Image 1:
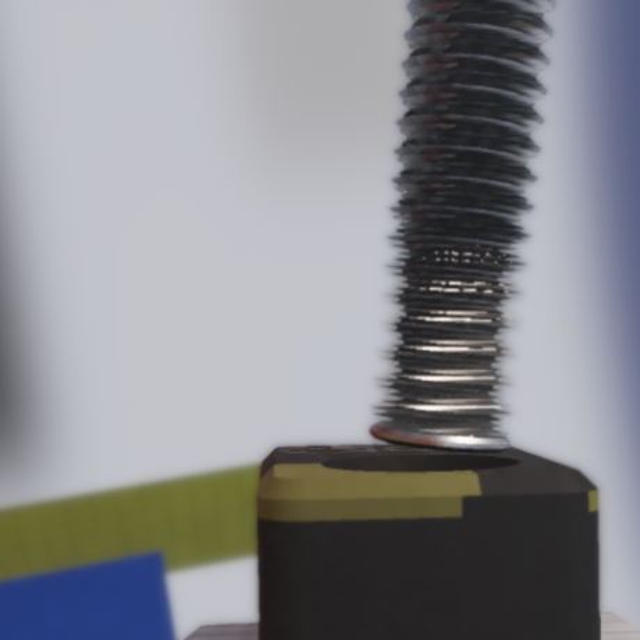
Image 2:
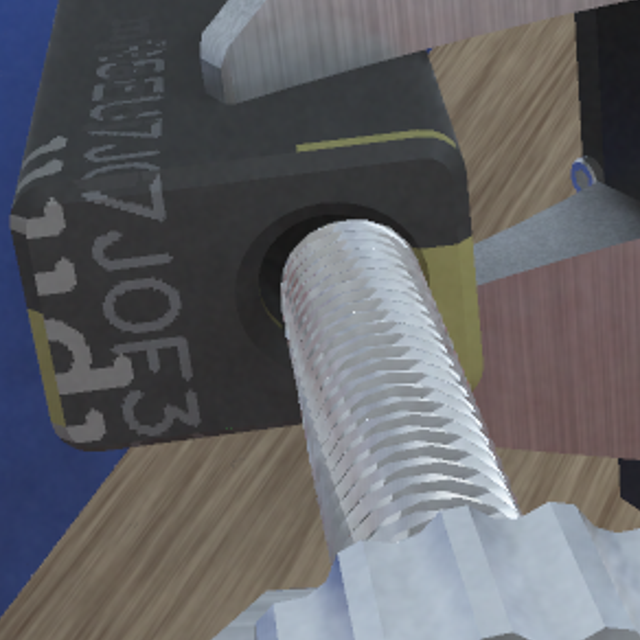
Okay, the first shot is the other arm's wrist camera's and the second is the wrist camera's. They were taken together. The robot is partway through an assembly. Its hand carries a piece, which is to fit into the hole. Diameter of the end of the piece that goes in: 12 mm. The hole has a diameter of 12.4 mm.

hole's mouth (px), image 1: [419, 462]
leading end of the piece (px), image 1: [438, 443]
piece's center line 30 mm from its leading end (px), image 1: [475, 66]
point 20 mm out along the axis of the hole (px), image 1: [416, 216]
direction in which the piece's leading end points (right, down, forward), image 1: [-0.09, 0.99, 0.06]
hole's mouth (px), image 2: [333, 291]
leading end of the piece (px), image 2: [349, 283]
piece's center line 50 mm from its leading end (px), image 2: [439, 582]
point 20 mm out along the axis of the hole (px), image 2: [351, 412]
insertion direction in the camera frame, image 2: [-0.12, -0.43, 0.89]
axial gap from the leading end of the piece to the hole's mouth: 1.6 mm
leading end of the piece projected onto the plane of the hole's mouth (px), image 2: [348, 274]
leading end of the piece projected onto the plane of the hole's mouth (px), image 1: [438, 463]

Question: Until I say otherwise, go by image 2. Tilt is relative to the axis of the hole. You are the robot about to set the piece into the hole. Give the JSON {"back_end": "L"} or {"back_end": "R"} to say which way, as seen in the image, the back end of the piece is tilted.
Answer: {"back_end": "R"}

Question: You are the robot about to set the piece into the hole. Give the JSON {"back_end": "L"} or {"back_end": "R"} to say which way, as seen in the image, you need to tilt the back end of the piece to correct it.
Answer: {"back_end": "L"}

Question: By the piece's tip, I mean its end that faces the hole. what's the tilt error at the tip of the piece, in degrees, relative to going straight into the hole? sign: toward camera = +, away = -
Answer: -6.0°

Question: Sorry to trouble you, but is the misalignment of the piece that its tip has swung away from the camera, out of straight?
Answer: Yes

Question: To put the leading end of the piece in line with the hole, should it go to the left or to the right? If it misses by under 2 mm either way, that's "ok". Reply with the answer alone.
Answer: ok

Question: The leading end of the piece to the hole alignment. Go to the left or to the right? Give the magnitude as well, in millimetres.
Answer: left, 1.5 mm

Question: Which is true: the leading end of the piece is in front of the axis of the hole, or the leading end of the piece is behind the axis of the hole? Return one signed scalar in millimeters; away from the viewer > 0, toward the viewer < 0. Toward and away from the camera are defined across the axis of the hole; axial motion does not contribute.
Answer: -1.3

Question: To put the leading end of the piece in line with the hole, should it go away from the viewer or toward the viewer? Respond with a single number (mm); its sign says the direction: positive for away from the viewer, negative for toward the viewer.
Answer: +1.3
